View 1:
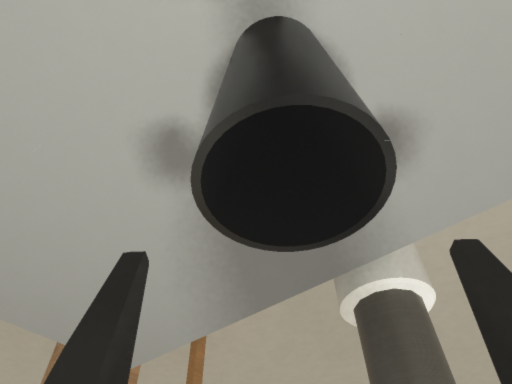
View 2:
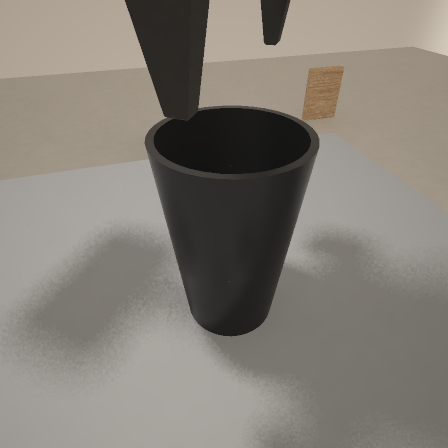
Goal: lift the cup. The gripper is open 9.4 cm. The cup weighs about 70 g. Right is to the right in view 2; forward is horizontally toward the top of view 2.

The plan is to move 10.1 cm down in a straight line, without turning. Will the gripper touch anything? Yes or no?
Yes
